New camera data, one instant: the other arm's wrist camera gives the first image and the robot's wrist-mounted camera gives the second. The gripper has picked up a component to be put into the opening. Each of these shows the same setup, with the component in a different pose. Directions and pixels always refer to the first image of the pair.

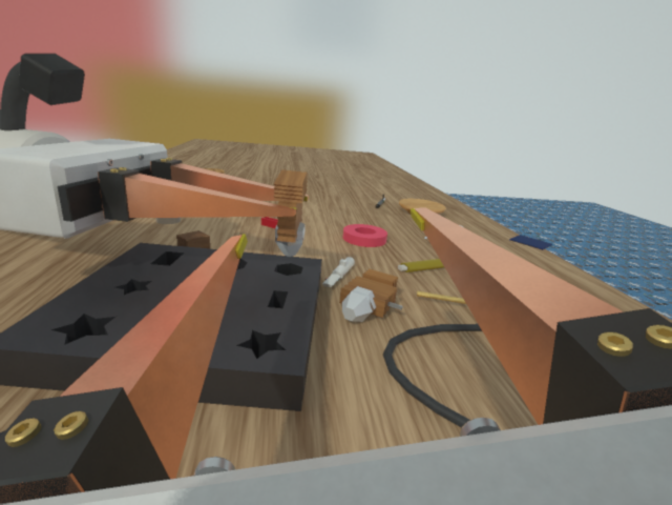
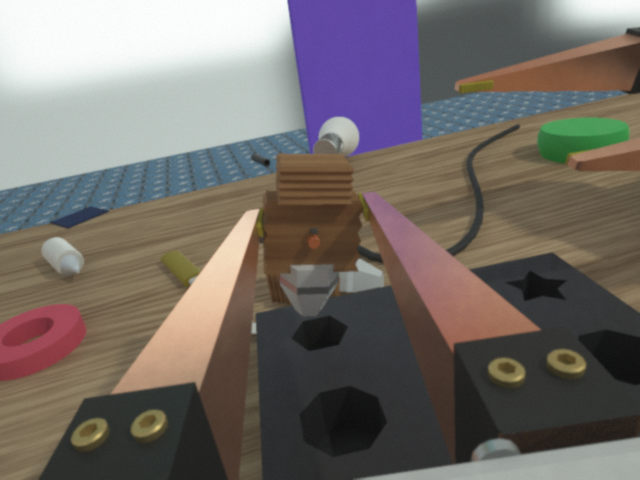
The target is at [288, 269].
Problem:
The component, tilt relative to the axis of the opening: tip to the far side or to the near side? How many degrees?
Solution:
Far side, 10 degrees

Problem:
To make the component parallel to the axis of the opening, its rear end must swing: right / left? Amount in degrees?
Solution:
Right, 1 degree

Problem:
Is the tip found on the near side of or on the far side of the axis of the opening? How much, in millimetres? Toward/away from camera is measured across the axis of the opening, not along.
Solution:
Far side, 3.0 mm

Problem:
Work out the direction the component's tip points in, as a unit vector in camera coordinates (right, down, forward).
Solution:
[-0.08, 0.85, 0.52]

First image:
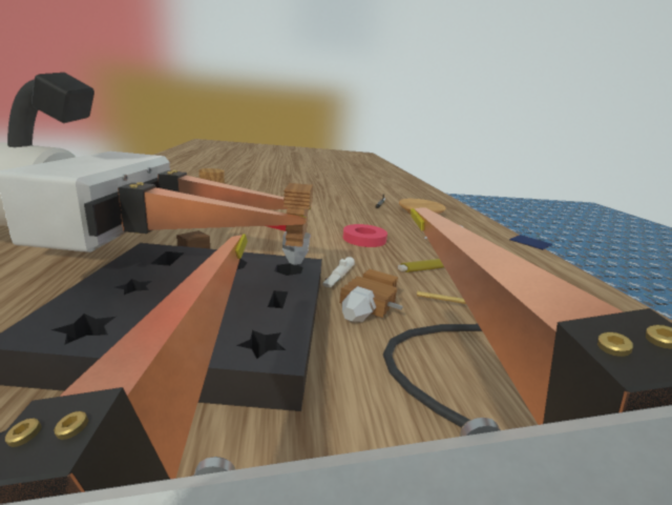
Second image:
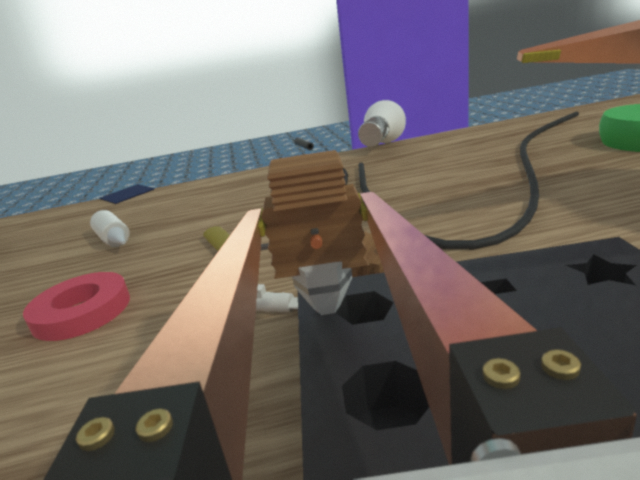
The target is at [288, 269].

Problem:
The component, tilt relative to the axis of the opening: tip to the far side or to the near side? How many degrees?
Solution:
0 degrees

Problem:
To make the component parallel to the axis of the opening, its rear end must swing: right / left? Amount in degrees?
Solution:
0 degrees

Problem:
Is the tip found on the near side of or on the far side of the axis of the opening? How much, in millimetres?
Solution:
Far side, 14.1 mm

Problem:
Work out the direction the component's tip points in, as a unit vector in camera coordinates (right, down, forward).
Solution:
[-0.09, 0.93, 0.36]

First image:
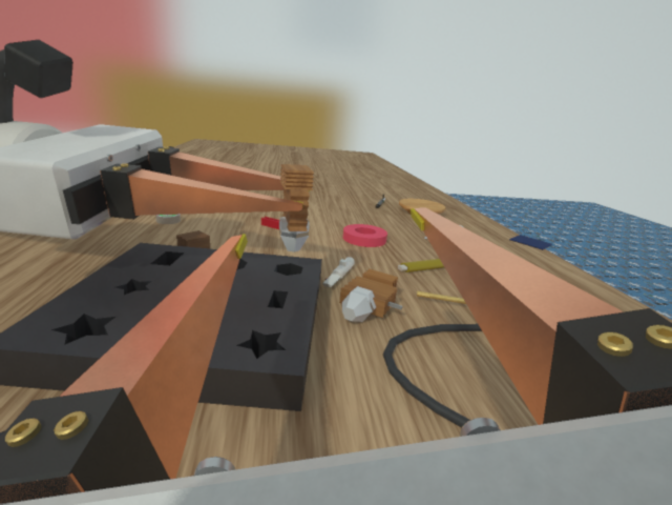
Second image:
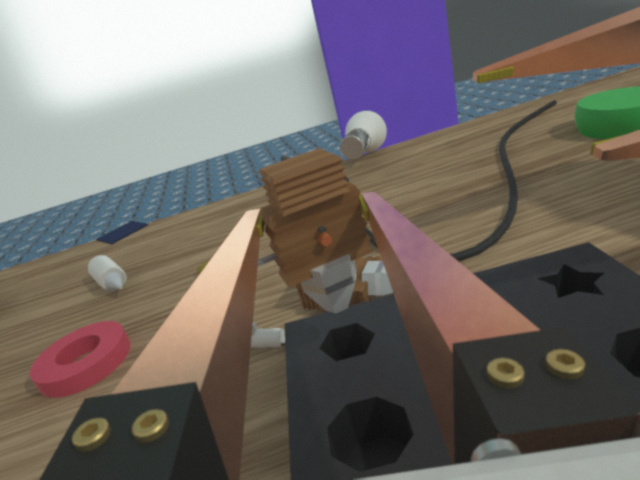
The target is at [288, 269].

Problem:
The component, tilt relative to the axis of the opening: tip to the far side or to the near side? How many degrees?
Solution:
0 degrees

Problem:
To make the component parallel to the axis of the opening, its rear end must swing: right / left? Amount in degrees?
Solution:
0 degrees

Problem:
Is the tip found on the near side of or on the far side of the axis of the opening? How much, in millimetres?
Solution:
Near side, 0.4 mm

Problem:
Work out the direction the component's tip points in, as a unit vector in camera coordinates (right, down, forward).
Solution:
[-0.09, 0.93, 0.37]

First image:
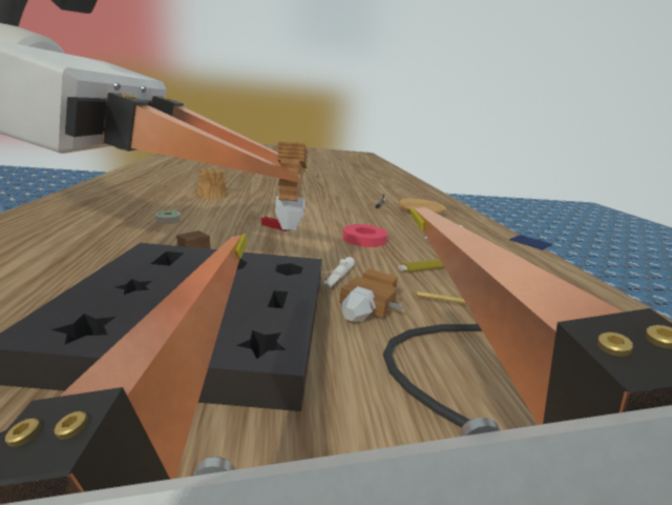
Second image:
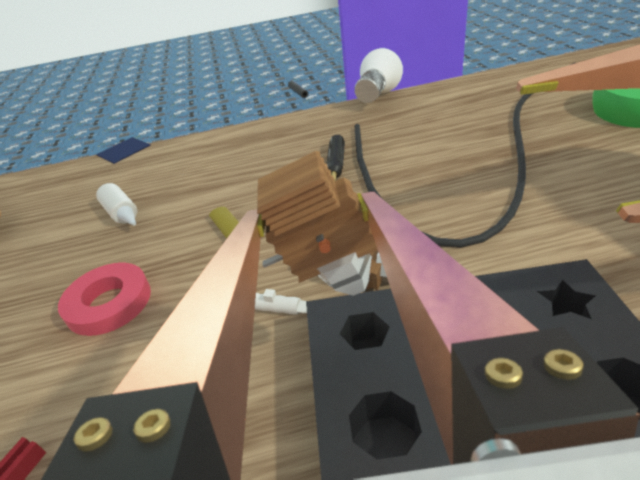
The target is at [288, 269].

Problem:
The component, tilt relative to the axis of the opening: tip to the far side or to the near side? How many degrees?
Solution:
Near side, 19 degrees

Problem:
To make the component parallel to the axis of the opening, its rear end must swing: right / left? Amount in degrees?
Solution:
Left, 1 degree

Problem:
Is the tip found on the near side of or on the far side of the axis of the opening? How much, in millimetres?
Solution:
Far side, 1.7 mm

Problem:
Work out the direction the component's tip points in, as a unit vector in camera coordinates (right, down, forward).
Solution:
[-0.06, 1.00, 0.03]

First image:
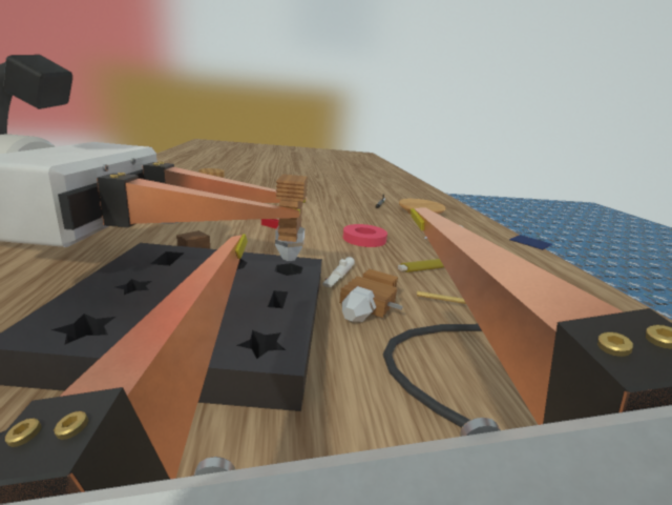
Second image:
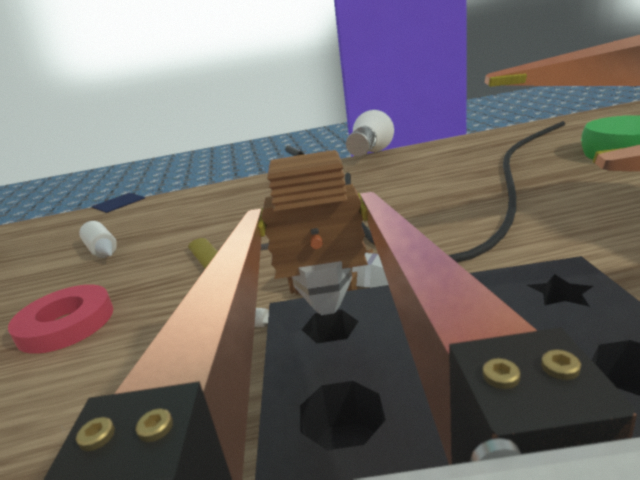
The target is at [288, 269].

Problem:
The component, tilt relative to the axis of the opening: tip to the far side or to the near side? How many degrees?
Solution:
0 degrees

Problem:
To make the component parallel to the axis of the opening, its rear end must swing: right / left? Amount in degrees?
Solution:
0 degrees

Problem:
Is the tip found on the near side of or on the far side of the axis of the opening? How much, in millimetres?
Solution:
0.0 mm

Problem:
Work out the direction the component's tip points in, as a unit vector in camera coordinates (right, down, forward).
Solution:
[-0.09, 0.93, 0.36]

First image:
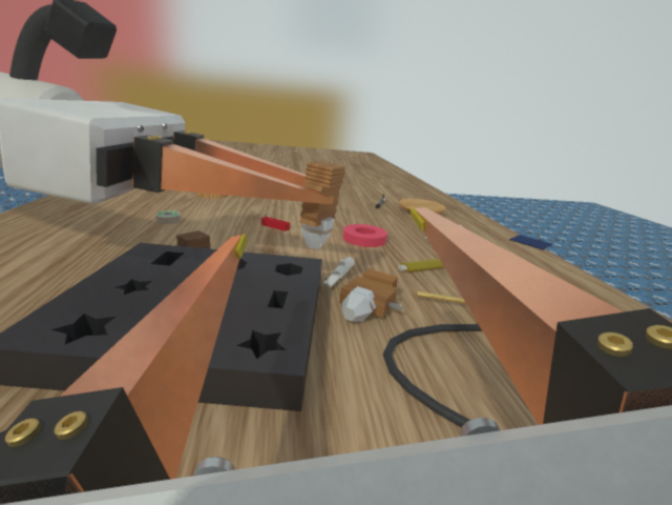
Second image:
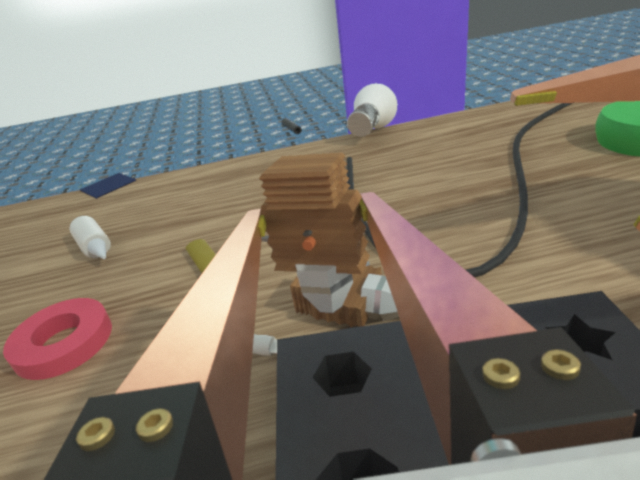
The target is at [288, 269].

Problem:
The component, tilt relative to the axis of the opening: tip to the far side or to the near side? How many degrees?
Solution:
Near side, 1 degree

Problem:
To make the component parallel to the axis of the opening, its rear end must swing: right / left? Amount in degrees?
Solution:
Left, 5 degrees

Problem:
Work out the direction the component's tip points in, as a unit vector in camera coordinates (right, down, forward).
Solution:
[-0.17, 0.93, 0.33]
